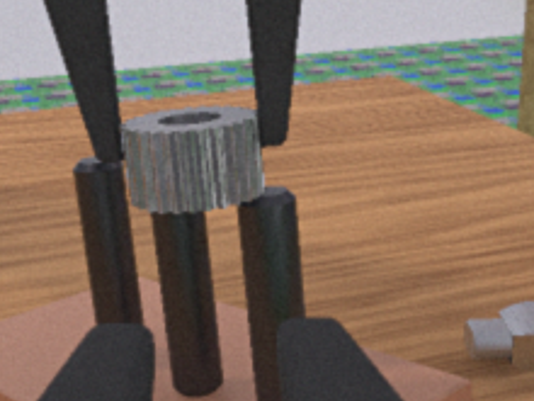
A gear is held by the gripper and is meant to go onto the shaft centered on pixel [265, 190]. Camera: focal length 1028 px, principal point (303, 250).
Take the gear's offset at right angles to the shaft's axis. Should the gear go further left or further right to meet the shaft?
right
